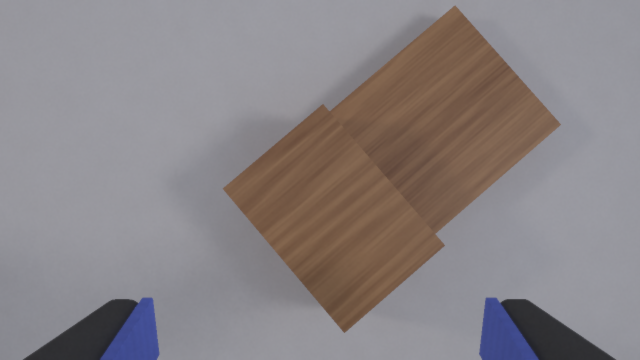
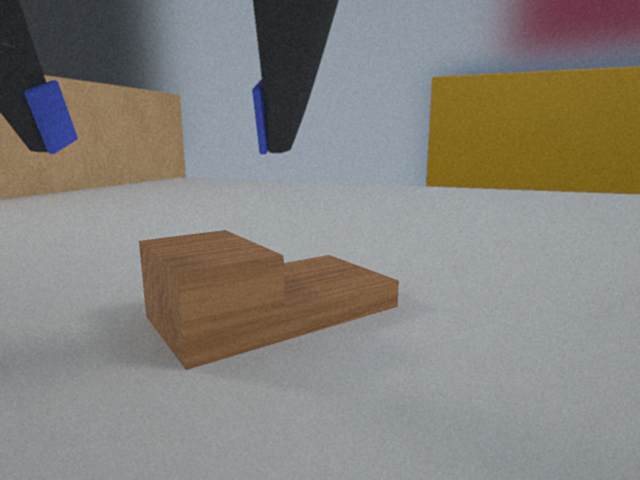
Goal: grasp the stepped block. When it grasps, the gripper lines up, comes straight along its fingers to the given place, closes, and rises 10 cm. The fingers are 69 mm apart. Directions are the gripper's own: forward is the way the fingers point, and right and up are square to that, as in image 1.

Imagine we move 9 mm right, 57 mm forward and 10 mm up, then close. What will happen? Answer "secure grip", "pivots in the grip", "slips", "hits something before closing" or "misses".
hits something before closing

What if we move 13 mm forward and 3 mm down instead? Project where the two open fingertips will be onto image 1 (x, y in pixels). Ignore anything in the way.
(175, 305) and (462, 305)

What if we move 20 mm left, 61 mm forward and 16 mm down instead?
(161, 261) and (361, 261)
